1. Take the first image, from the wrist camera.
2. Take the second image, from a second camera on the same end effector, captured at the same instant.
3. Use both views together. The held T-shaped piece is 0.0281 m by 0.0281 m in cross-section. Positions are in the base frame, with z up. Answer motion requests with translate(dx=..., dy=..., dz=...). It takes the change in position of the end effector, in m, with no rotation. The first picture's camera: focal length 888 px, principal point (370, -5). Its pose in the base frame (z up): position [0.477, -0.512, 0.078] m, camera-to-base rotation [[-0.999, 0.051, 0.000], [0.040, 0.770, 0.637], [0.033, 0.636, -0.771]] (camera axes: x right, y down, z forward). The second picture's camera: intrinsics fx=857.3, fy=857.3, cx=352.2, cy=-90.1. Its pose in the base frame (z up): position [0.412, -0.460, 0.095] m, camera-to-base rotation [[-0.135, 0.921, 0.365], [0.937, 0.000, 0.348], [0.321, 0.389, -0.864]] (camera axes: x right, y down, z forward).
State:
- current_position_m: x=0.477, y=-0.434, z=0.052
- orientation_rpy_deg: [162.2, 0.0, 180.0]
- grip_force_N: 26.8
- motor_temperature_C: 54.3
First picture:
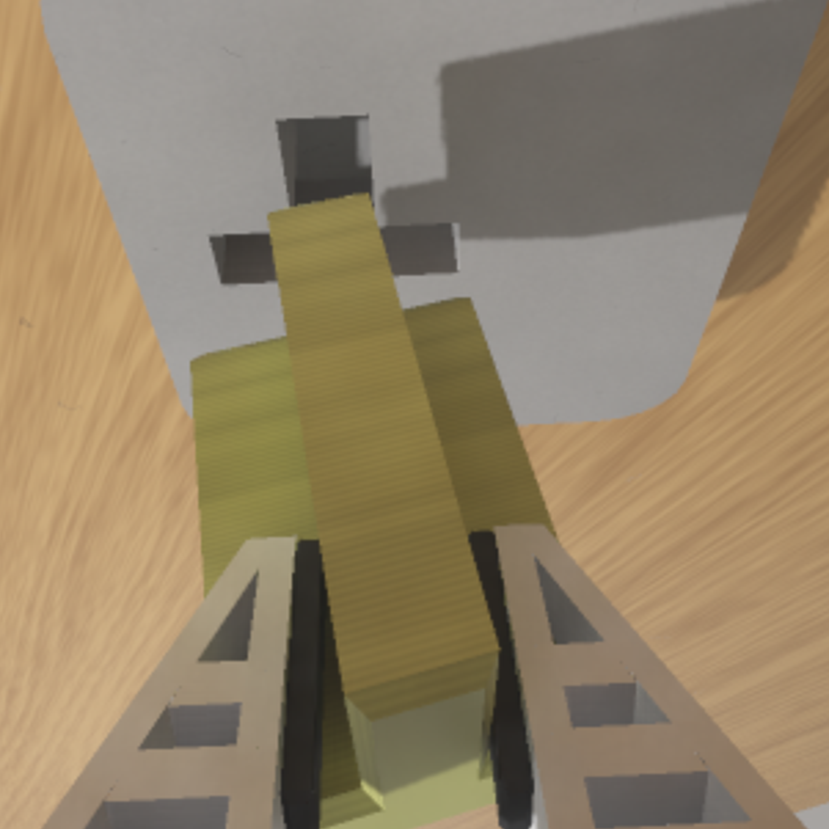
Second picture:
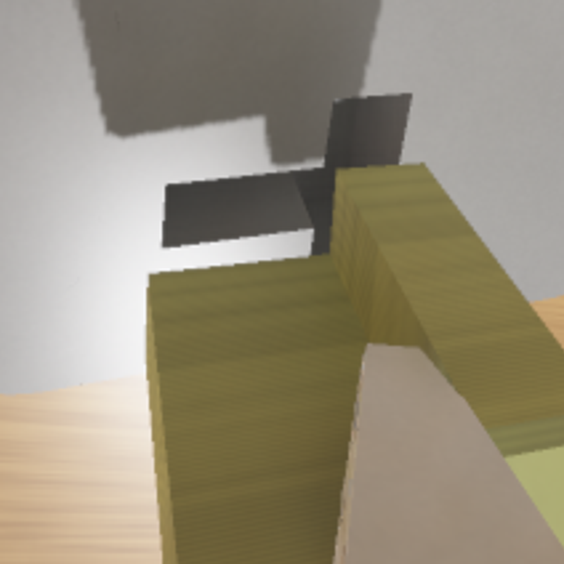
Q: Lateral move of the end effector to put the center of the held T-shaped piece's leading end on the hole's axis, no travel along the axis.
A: translate(dx=0.000, dy=0.003, dz=0.000)
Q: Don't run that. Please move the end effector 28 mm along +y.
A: translate(dx=0.000, dy=0.028, dz=0.000)
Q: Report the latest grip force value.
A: 26.8 N
